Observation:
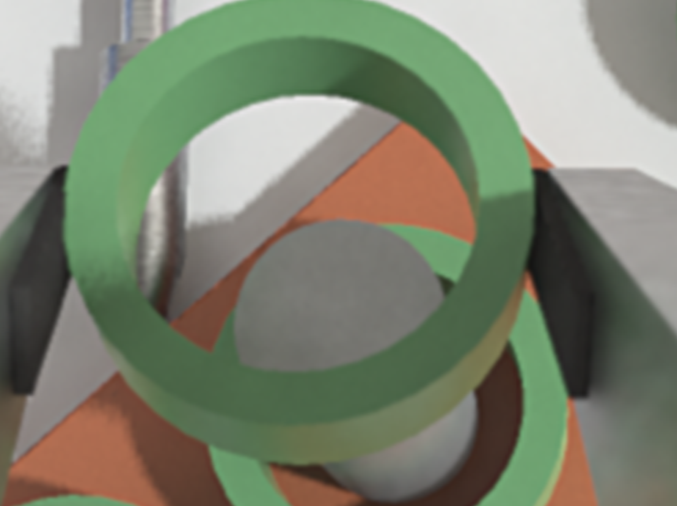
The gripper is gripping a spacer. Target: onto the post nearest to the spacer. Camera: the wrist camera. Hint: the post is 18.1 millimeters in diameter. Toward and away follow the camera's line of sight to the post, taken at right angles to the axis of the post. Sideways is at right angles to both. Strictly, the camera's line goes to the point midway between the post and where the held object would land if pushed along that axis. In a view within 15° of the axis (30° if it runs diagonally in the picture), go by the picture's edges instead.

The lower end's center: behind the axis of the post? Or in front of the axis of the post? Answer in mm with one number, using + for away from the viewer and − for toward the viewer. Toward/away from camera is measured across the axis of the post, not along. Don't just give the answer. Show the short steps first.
Lower end at (305, 249), post at (339, 322)
Gap along the axis ≈ 2.8 mm
Pushed straight on, it lands at (309, 257)
Its miss has a component of 71.6 px away from the viewer
Scale that way ≈ 11.38 px/mm
Offset = 71.6 / 11.38 = 6.3 mm
Final answer: 6.3
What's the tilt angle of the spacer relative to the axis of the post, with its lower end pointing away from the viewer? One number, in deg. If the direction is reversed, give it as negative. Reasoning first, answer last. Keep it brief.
Lower end at (305, 249)
10 mm back along its center line: (297, 203)
If it were straight, that would be at (288, 218)
The difference has a component of 8.7 px away from the viewer
At about 11.99 px/mm, that's 8.7 / 11.99 = 0.7 mm
Its back end leans asin(0.7 / 10) = 4° that way, so its lower end points toward the viewer
Final answer: -4
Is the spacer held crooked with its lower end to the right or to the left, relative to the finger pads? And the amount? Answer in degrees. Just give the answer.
right, 4°
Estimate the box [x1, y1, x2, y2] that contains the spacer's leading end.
[86, 52, 527, 464]
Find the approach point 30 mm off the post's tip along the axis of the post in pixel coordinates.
(289, 231)
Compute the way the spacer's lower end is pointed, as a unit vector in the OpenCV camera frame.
[0.07, 0.41, 0.91]
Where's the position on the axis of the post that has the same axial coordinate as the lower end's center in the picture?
(335, 315)
